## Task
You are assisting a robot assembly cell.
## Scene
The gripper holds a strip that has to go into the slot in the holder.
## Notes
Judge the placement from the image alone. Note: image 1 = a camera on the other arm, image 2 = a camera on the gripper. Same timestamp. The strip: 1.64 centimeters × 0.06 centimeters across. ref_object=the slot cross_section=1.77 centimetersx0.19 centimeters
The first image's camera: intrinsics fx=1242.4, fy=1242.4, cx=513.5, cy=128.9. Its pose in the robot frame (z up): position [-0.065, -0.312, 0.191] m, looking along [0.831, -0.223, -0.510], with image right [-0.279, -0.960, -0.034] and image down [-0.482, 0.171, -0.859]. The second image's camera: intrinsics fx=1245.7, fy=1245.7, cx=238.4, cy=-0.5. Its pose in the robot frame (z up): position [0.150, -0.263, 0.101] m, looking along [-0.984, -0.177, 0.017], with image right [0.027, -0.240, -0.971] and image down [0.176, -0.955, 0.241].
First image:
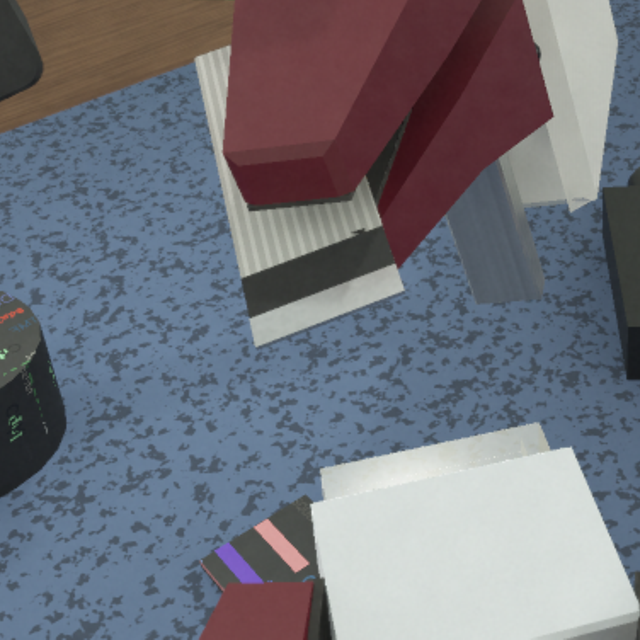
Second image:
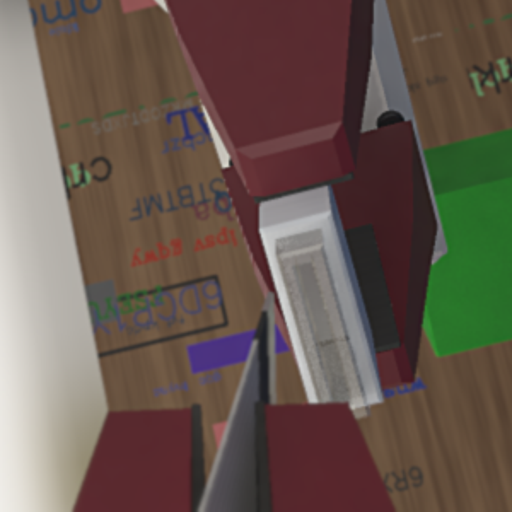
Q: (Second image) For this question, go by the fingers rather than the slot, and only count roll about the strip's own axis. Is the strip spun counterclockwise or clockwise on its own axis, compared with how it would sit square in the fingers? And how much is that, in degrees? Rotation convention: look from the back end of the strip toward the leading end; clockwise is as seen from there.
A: 0°

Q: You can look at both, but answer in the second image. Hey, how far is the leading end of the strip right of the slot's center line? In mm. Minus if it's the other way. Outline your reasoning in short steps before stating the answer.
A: Leading end at [272, 372], slot at [324, 338]
Gap along the axis ≈ 17.8 mm
Pushed straight in, it lands at [272, 294]
Its miss has a component of 49.5 px left
Scale that way ≈ 9.07 px/mm
Offset = 49.5 / 9.07 = 5.5 mm
So: -5.5

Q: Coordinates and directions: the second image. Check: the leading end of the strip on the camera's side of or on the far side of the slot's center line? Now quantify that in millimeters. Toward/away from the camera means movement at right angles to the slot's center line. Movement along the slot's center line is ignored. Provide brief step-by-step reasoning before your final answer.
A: The second image: leading end at [272, 372], slot at [324, 338]
The first image: leading end at [331, 320], slot at [431, 461]
Let g be the gap along the axis, d the offset away from the second image's camera, and s the offset to the right in the second image
s ≈ -5.5 mm
In the second image it looks 2.8 mm out along the axis: 0.44 g + 0.9 d + 0.04 s = 2.8
In the first image it looks 16.9 mm out along the axis: 0.76 g + 0.03 d - 0.65 s = 16.9
Solving: g = 17.7 mm, d = -5.3 mm
So: Camera's side, 5.3 mm

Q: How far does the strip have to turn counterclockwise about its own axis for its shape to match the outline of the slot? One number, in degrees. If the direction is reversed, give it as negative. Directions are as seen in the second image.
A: 14

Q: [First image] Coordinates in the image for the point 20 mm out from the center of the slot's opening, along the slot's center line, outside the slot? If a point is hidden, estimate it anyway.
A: [390, 325]

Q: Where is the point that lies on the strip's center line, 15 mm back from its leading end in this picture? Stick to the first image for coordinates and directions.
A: [304, 222]

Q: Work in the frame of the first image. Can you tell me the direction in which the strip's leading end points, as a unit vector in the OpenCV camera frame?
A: [0.31, 0.63, -0.72]

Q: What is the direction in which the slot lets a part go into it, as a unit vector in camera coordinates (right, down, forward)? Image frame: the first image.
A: [0.28, 0.53, -0.80]

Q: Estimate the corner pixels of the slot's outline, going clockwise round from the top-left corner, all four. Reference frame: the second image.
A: [295, 267], [311, 263], [352, 407], [336, 411]

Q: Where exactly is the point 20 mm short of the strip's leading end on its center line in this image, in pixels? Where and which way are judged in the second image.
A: [240, 491]

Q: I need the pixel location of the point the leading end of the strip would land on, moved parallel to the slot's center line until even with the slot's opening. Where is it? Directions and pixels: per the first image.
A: [362, 445]
